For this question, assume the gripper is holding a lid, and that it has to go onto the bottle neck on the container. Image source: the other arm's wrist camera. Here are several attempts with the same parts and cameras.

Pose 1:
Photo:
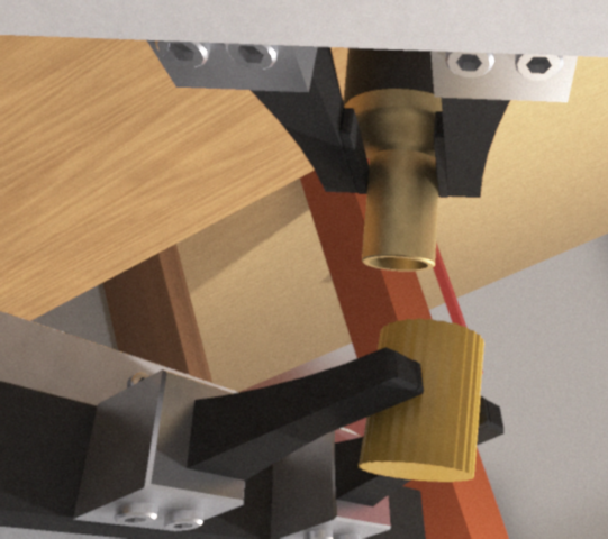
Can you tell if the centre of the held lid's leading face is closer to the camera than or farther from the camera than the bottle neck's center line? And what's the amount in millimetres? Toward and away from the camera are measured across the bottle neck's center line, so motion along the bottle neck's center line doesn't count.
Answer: closer, 2.9 mm

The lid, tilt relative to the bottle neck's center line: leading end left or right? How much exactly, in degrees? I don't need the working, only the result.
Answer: right, 3.9°

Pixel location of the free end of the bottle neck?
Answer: (398, 264)

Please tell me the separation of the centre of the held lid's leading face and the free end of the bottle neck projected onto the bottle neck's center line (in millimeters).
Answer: 13.4 mm

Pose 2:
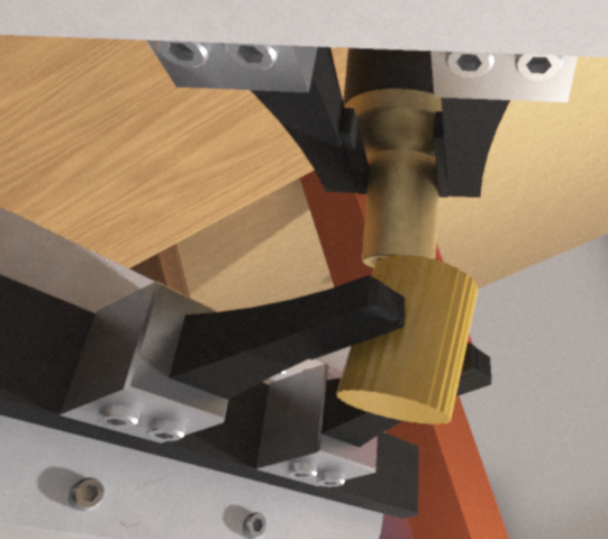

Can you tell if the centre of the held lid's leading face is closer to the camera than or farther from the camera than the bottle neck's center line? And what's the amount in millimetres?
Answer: closer, 6.4 mm

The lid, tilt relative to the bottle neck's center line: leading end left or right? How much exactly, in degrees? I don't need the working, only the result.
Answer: right, 10.2°

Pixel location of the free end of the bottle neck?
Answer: (398, 264)

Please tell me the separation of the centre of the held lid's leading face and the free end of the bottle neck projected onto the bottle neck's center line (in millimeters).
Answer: 3.8 mm

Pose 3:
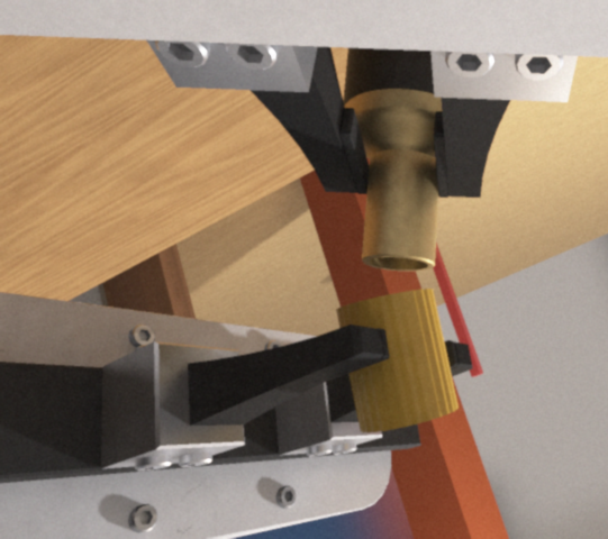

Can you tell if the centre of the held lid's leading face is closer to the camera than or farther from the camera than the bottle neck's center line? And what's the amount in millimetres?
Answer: farther, 3.9 mm

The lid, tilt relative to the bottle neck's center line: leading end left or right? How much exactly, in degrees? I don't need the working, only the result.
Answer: left, 15.6°

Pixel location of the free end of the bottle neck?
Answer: (398, 264)

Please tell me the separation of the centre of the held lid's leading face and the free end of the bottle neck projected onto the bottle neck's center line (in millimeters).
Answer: 6.0 mm

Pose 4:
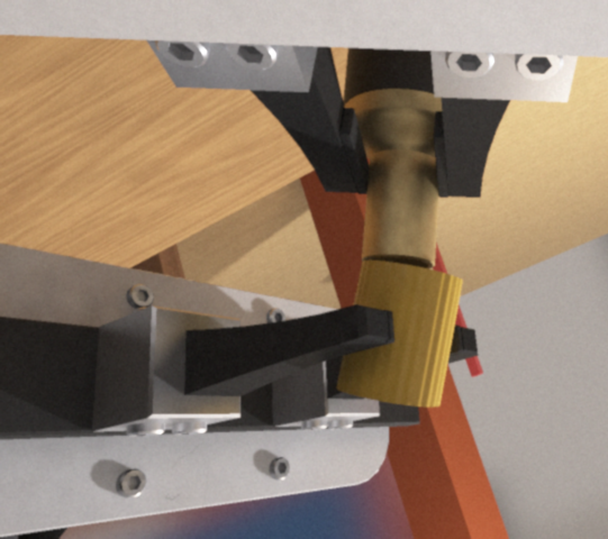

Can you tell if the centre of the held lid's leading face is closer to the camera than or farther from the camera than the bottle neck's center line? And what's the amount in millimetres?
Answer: closer, 2.0 mm

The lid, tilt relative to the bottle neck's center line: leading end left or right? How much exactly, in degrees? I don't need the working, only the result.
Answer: right, 7.3°

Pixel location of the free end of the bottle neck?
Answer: (398, 264)

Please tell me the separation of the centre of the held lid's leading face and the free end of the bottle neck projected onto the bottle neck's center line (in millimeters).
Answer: 1.6 mm

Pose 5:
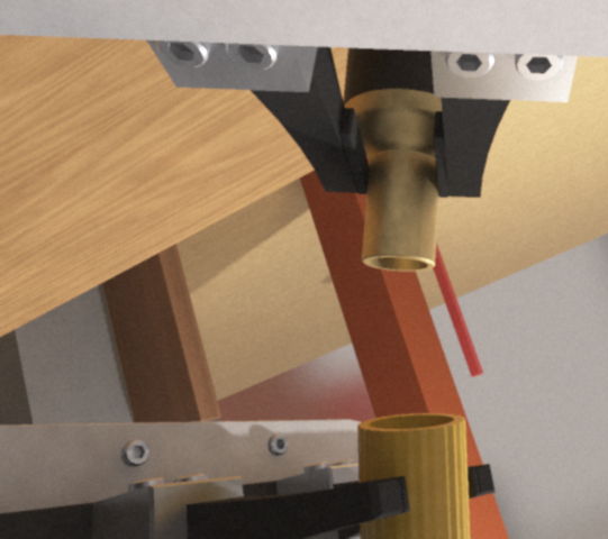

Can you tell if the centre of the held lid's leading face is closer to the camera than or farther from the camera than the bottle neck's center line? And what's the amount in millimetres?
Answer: closer, 2.5 mm

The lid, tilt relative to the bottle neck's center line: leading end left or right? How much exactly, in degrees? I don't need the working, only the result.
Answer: left, 5.5°

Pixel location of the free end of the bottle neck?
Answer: (398, 264)

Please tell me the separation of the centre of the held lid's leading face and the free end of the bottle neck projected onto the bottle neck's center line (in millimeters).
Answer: 27.4 mm

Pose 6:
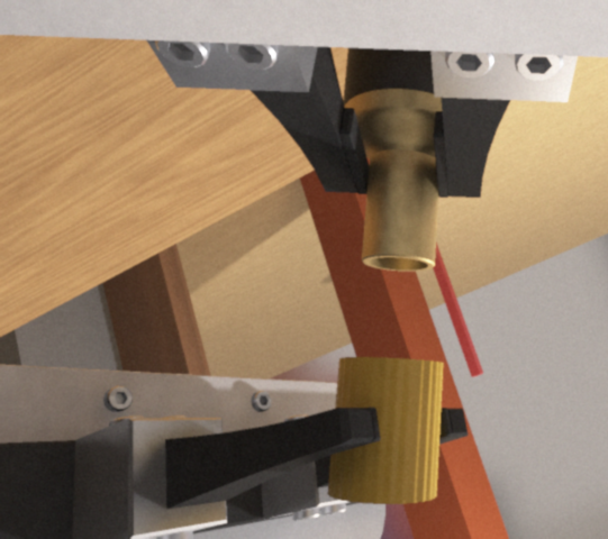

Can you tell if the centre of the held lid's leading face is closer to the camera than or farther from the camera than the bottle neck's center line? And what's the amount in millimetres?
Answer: 0.0 mm

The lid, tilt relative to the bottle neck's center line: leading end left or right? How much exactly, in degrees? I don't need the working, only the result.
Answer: 0.0°

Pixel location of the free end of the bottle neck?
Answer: (398, 264)

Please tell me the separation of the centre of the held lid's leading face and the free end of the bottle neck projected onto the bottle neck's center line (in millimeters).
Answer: 17.4 mm

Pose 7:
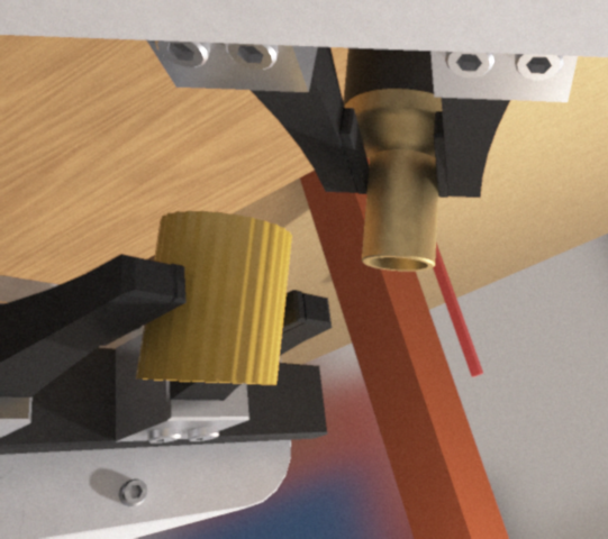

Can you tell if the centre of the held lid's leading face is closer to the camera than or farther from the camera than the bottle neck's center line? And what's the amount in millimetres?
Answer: closer, 14.1 mm

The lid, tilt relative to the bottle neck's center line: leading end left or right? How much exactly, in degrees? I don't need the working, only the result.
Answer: 0.0°

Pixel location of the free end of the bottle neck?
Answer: (398, 264)

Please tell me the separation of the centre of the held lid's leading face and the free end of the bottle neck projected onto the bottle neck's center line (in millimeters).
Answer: 0.1 mm
